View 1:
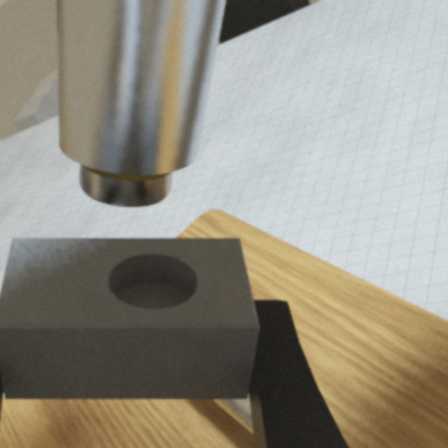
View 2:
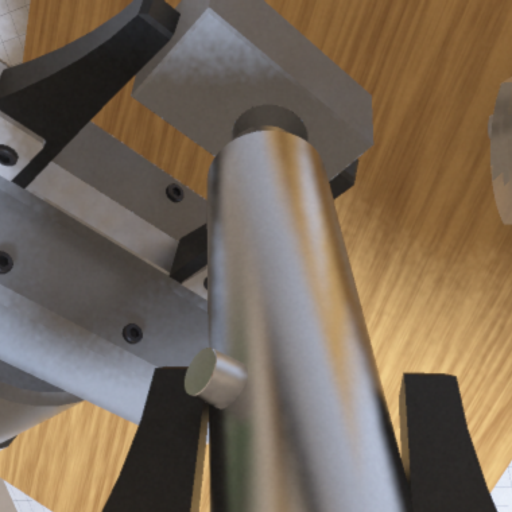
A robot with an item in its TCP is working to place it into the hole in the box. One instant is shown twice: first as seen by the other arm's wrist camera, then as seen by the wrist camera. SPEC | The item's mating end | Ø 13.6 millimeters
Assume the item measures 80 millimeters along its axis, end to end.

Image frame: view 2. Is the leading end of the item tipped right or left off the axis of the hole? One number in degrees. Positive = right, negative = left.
-7

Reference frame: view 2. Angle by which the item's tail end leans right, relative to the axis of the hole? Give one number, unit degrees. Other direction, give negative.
7

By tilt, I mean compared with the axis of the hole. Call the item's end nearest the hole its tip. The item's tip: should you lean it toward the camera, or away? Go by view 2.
toward

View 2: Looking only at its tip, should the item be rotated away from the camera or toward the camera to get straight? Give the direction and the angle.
Toward the camera, 2°

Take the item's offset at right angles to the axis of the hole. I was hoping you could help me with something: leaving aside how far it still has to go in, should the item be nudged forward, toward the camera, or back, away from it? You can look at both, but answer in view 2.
back

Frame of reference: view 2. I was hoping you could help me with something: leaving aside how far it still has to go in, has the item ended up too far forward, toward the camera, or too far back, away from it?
forward

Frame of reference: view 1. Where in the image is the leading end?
(124, 188)

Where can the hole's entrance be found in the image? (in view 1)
(152, 279)

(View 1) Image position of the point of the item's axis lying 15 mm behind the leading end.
(133, 84)

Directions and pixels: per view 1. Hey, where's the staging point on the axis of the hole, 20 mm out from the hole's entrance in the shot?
(156, 164)

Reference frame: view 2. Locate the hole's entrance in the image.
(269, 138)

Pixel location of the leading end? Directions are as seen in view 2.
(263, 158)

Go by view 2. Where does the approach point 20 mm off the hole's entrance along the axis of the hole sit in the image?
(264, 211)

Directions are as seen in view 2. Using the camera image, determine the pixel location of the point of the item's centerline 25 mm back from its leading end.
(277, 260)

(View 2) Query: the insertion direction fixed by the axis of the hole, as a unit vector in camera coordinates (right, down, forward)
[0.03, -0.81, 0.58]

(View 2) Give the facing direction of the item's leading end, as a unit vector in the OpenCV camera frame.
[-0.11, -0.79, 0.60]

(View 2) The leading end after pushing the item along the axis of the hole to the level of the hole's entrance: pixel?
(267, 109)

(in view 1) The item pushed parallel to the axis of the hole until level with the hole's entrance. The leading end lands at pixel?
(125, 262)

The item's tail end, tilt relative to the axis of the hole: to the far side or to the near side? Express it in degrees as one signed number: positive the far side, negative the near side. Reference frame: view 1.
6

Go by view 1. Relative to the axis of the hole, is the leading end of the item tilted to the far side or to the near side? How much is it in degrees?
6° to the near side
